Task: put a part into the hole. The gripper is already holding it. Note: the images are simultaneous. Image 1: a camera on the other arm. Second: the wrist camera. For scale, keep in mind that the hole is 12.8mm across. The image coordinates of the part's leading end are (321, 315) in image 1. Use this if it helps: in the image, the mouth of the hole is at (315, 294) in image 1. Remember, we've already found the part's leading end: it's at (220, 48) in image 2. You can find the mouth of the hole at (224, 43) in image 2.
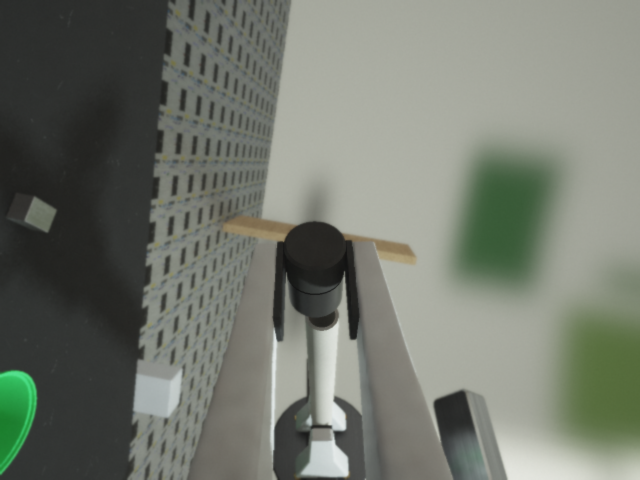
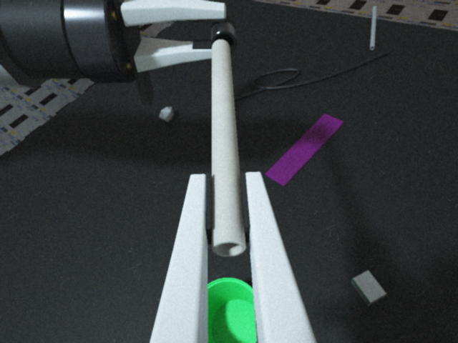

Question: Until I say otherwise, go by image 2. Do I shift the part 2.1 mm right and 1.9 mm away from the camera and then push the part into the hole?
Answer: Yes. It's already straight, so go ahead.
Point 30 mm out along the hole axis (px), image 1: (316, 337)
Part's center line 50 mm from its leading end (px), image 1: (321, 373)
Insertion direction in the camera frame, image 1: [0.00, -0.62, -0.78]
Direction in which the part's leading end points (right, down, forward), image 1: [0.00, -0.62, -0.78]
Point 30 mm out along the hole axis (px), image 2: (225, 68)
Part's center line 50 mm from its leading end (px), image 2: (222, 95)
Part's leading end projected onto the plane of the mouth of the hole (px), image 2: (220, 41)
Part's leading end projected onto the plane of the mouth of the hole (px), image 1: (321, 300)
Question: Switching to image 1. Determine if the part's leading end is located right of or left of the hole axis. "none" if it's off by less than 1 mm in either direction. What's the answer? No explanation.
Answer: Right
